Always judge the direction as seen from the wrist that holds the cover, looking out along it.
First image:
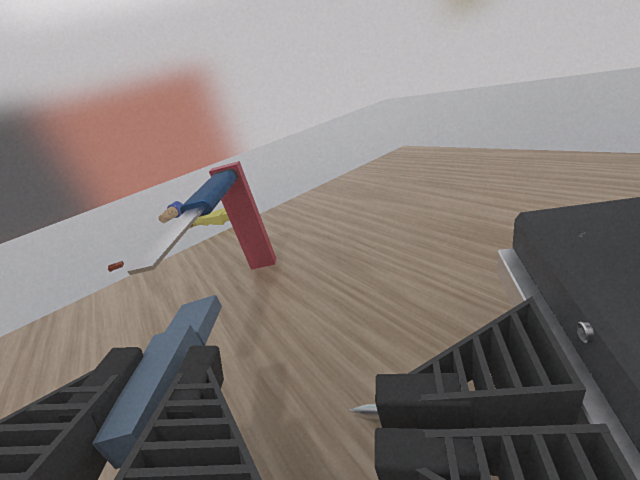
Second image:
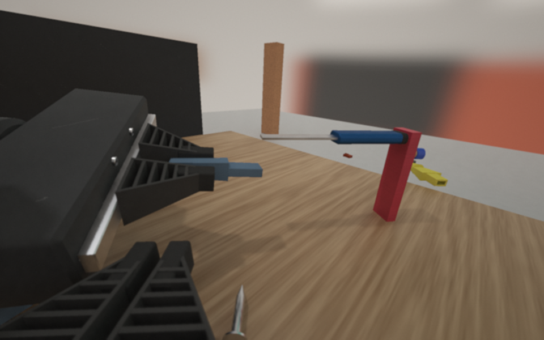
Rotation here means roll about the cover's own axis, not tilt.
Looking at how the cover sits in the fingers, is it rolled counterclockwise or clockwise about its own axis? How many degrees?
Counterclockwise, 18 degrees
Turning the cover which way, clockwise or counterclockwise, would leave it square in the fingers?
Clockwise
